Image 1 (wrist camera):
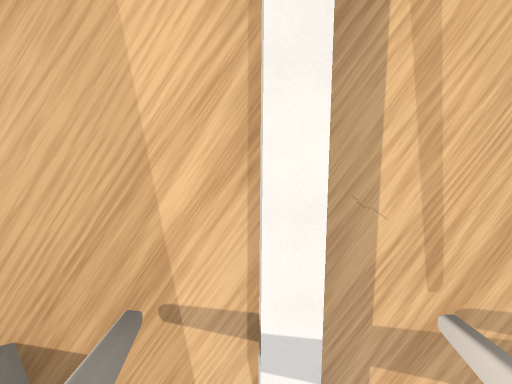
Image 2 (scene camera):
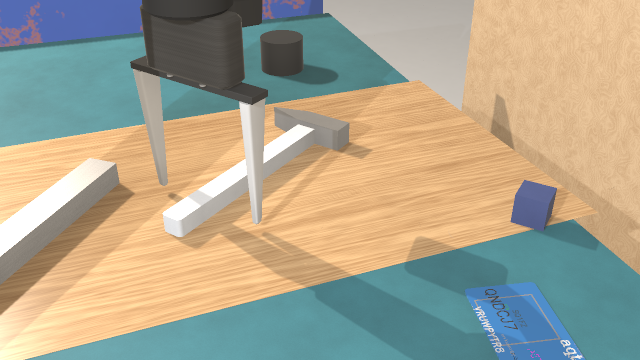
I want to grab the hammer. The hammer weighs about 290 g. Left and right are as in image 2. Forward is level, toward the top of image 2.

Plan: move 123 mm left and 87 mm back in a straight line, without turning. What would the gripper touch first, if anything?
The steel bar
